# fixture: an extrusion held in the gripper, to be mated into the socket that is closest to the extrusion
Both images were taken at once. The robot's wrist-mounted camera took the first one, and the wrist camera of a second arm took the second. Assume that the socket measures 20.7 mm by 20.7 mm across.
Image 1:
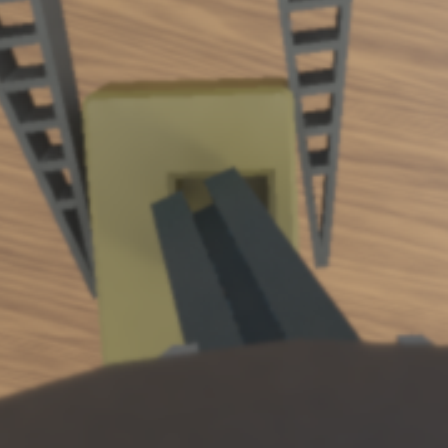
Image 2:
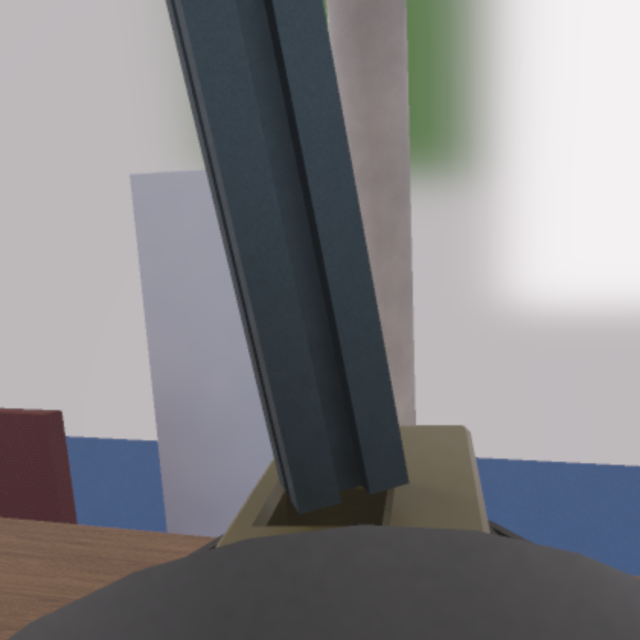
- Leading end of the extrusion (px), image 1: (211, 225)
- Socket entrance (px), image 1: (223, 223)
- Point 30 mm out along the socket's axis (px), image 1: (216, 254)
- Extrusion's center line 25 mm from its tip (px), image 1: (222, 250)
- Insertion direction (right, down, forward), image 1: [-0.08, -0.22, 0.97]
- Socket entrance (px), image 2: (329, 500)
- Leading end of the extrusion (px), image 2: (341, 483)
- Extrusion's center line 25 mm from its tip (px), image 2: (314, 351)
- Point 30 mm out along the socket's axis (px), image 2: (321, 341)
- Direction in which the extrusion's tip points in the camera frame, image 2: [0.16, 0.94, 0.30]
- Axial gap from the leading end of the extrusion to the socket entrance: 4 mm
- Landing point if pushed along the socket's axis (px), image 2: (342, 500)
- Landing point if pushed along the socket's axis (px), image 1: (212, 222)
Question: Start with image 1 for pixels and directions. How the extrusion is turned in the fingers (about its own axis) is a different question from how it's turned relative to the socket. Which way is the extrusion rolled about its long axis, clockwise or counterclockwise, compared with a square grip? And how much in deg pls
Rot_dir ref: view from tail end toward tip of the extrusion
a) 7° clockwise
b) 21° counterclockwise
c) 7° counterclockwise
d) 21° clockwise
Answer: b
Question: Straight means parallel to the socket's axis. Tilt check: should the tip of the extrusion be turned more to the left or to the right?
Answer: right
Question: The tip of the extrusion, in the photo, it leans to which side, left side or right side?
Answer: left
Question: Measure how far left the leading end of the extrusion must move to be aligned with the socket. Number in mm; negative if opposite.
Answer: -2
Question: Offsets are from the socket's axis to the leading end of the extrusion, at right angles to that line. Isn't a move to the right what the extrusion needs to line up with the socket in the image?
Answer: Yes
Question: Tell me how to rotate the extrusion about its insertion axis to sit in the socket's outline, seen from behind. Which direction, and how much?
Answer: Clockwise, 21 degrees
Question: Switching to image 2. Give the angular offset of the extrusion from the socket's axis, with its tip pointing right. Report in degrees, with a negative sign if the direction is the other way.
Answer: 9
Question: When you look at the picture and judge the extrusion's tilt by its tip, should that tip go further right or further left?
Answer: The tip should go further left.
